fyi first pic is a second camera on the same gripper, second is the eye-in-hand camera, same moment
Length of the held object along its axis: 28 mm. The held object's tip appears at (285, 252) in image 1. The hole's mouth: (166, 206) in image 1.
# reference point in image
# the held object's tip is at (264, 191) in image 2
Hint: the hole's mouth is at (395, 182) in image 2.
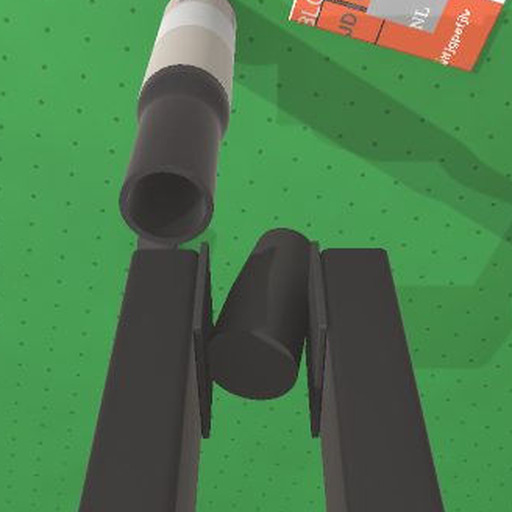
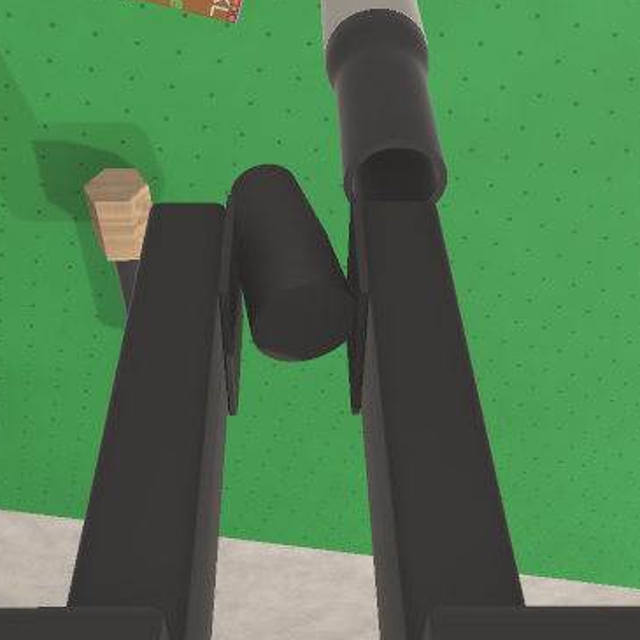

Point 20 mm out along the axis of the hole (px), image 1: (153, 275)
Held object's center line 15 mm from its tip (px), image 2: (284, 257)
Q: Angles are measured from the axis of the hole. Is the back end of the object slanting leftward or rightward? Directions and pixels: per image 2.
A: It slants rightward.
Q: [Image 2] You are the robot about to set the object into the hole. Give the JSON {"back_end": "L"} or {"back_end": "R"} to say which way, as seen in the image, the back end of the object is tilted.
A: {"back_end": "R"}
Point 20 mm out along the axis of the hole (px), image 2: (408, 269)
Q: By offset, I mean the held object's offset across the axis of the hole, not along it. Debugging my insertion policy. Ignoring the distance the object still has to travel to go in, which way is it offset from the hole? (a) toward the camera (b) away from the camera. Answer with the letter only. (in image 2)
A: a
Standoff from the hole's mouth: 7.8 mm
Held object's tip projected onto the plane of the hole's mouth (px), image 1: (284, 227)
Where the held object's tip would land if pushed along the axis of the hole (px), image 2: (265, 160)
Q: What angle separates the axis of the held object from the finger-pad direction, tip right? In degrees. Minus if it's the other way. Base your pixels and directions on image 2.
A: -12
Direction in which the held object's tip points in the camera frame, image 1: [0.21, -0.60, 0.77]
